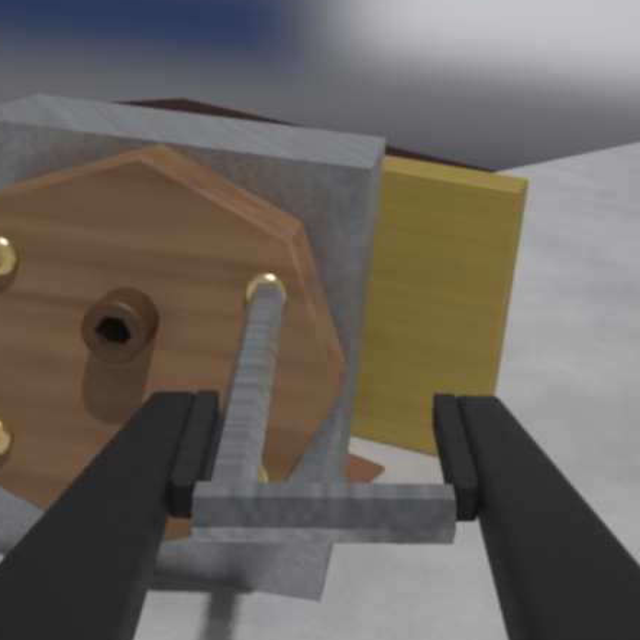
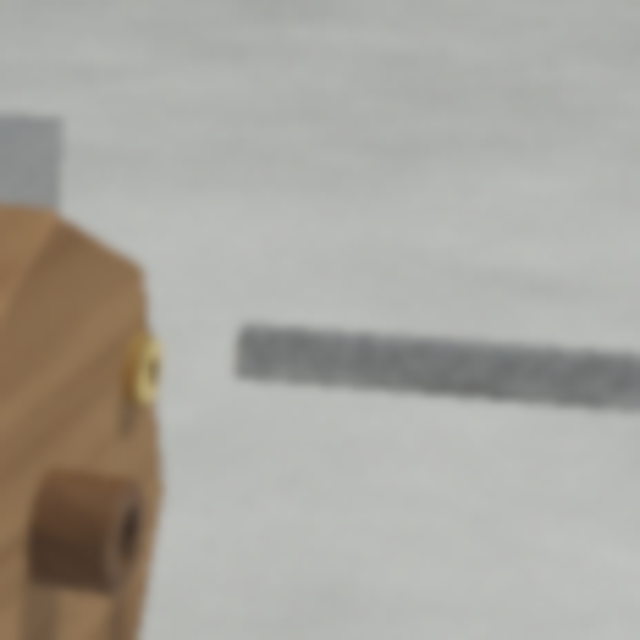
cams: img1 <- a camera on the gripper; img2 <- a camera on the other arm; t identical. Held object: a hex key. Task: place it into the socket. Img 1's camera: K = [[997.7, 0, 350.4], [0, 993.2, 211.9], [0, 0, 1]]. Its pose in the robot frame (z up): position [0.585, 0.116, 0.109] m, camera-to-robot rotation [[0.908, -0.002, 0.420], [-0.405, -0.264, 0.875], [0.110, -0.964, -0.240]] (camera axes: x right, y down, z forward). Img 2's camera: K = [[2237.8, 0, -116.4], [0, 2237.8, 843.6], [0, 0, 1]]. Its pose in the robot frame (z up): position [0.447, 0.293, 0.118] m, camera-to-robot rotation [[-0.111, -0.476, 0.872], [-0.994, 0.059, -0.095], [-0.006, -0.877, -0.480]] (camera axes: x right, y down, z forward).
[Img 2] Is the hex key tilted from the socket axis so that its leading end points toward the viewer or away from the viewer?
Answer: toward

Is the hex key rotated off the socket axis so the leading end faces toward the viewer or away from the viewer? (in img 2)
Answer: toward

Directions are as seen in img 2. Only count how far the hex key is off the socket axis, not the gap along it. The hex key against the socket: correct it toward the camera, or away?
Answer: toward the camera

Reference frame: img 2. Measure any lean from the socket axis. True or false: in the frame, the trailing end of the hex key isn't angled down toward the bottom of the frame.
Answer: True

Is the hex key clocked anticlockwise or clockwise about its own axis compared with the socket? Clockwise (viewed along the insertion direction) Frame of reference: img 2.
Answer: anticlockwise

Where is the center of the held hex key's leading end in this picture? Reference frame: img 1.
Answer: (266, 297)

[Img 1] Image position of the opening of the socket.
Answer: (112, 333)

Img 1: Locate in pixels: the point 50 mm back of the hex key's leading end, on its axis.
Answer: (231, 473)

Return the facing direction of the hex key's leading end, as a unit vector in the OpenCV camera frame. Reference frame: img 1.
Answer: [-0.02, -0.25, 0.97]

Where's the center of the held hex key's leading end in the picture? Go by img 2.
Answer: (237, 351)

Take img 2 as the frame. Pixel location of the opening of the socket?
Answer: (128, 538)

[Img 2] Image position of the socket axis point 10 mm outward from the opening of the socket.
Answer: (248, 556)

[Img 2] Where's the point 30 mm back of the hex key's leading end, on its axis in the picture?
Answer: (595, 379)

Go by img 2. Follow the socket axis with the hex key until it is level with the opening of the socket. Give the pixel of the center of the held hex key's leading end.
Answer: (216, 348)

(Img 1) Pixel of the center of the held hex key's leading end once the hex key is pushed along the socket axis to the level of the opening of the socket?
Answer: (269, 293)
